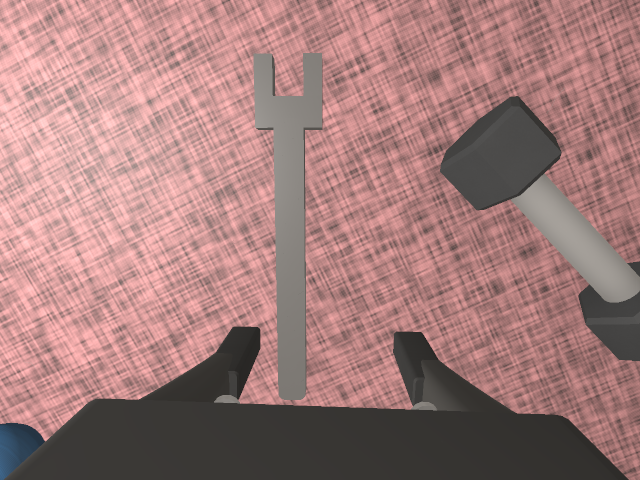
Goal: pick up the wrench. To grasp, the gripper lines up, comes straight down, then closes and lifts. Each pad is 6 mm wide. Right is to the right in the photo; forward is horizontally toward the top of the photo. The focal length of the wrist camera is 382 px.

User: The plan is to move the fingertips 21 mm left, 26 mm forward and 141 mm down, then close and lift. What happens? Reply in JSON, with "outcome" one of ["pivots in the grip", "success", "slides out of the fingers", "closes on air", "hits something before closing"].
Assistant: {"outcome": "success"}

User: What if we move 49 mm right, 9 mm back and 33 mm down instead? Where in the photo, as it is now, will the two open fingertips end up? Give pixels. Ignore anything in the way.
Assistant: (388, 329) and (495, 332)

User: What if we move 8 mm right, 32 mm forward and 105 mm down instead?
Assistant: (305, 216) and (380, 218)

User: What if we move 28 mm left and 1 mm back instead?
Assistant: (180, 341) and (311, 345)

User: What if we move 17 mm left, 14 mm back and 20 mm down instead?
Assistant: (227, 351) and (340, 355)

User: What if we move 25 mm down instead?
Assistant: (271, 313) and (383, 316)

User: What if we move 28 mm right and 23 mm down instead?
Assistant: (342, 315) and (456, 319)

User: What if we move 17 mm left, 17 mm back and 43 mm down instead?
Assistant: (242, 336) and (340, 339)
